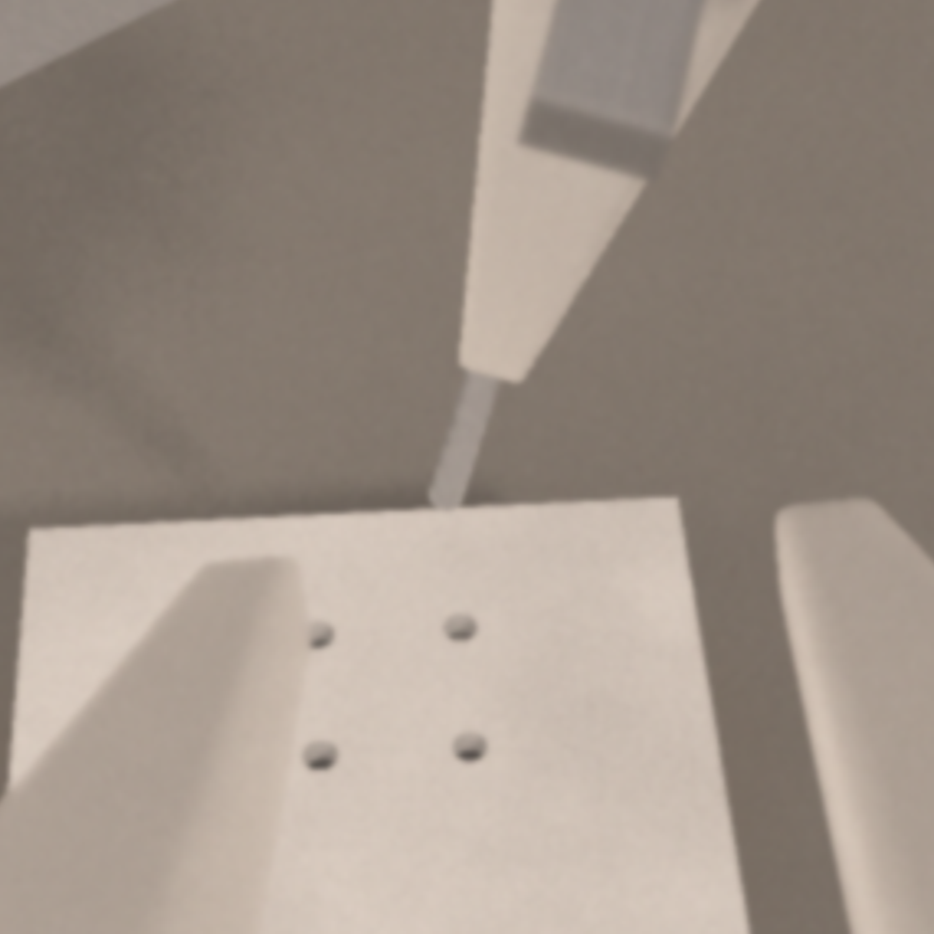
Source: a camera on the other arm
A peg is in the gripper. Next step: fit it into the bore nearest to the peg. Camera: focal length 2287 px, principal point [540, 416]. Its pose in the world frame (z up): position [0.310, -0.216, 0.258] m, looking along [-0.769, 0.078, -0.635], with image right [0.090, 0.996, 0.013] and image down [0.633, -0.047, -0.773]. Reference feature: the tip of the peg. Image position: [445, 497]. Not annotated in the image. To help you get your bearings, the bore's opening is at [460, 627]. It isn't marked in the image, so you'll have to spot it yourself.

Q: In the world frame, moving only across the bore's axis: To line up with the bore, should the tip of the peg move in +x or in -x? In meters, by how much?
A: +x, 0.004 m
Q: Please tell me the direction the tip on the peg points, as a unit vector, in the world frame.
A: [-0.41, -0.11, -0.90]
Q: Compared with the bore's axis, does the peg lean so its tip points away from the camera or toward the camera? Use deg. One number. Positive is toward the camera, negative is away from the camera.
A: -15.7
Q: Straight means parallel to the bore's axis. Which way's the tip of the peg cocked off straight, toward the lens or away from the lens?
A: Away
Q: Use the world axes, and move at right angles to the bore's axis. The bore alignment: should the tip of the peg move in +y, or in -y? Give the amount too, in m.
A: +y, 0.002 m
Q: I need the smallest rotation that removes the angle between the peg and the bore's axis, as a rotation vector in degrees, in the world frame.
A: [7, -16, -1]
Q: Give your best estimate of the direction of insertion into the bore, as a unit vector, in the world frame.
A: [-0.15, 0.00, -0.99]
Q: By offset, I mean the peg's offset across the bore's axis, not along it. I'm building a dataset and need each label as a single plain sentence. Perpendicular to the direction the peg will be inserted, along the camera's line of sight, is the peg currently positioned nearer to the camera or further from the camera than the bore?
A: It is positioned further from the camera.
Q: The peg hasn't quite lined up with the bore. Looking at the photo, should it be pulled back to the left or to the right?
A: It should be pulled back to the right.
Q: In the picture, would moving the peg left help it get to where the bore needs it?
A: No
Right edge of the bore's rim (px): [477, 627]
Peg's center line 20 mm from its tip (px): [465, 430]
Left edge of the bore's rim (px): [443, 627]
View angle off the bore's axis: 36.8 degrees
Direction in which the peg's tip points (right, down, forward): [-0.16, 0.44, 0.88]
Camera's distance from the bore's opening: 31.7 cm
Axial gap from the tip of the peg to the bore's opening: 0.023 m
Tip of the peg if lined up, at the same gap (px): [460, 520]
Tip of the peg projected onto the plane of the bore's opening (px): [445, 604]
